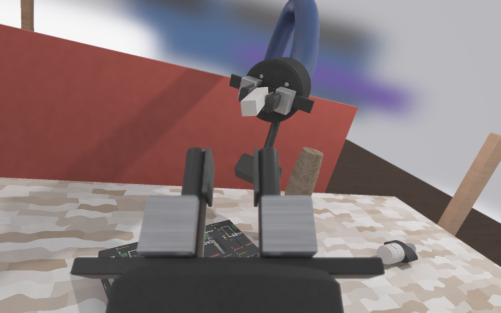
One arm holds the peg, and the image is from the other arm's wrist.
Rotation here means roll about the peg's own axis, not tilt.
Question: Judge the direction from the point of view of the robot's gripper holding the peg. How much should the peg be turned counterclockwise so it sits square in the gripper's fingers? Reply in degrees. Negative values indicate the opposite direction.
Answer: 20
